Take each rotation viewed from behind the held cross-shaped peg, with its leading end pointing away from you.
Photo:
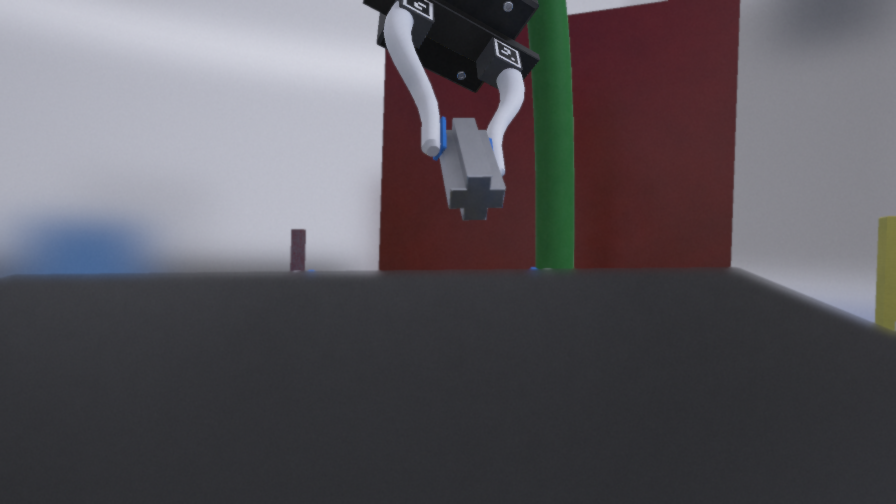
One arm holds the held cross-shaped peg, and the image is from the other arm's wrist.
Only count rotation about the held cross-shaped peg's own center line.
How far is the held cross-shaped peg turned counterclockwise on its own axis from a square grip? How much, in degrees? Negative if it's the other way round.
-25.8

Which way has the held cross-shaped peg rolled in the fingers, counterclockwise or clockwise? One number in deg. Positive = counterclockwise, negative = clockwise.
-25.8
